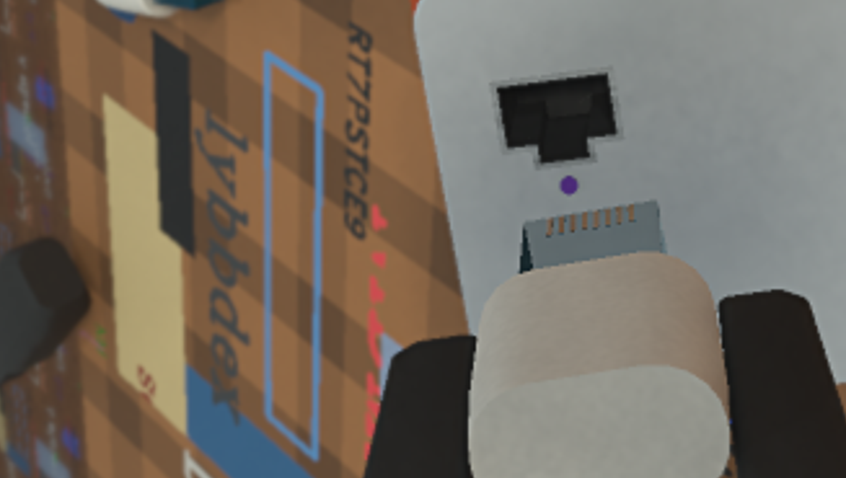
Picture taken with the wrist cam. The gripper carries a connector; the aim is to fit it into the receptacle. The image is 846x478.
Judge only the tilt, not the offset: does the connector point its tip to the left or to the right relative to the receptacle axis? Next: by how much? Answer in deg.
2° left

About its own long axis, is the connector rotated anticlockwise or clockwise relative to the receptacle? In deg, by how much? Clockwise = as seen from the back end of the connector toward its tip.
2° anticlockwise

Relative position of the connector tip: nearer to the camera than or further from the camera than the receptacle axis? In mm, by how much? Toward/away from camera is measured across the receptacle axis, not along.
1.4 mm nearer

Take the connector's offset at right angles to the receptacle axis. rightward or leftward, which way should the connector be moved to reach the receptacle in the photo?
leftward

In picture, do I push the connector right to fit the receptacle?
No
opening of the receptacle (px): [556, 111]
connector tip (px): [597, 244]
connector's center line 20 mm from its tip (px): [598, 354]
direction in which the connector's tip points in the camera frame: [0.02, -0.27, 0.96]
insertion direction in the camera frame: [0.06, -0.26, 0.96]
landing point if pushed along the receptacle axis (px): [608, 104]
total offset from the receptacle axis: 5.6 mm
